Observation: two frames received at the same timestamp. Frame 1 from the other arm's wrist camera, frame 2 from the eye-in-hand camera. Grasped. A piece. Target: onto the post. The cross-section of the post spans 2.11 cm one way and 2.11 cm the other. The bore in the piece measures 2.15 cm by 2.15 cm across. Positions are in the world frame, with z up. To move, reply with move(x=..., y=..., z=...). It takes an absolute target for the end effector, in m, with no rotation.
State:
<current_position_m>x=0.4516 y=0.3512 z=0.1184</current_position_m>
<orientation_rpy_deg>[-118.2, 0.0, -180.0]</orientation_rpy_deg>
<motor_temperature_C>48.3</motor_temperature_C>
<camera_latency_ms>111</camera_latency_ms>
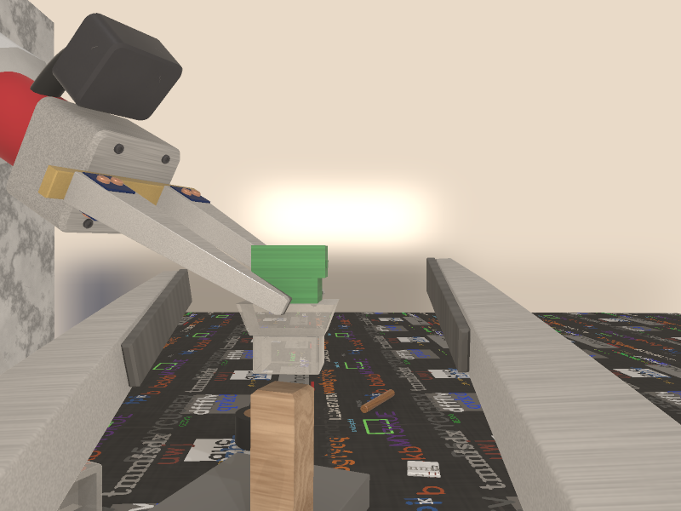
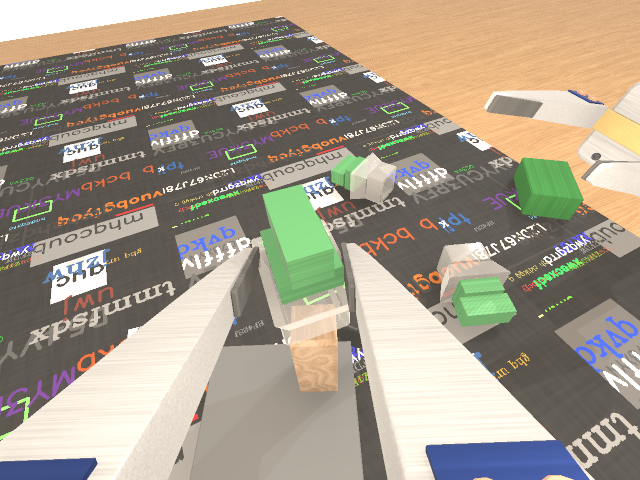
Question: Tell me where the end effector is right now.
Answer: x=0.4516 y=0.3512 z=0.1184
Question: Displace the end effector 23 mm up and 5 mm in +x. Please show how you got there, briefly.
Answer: Now at x=0.4516 y=0.3512 z=0.1184
Move by x=0.0050 y=0.0000 z=0.0230
x: 0.4516 + 0.0050 = 0.4566
y: 0.3512 + 0.0000 = 0.3512
z: 0.1184 + 0.0230 = 0.1414
Answer: move(x=0.4566, y=0.3512, z=0.1414)
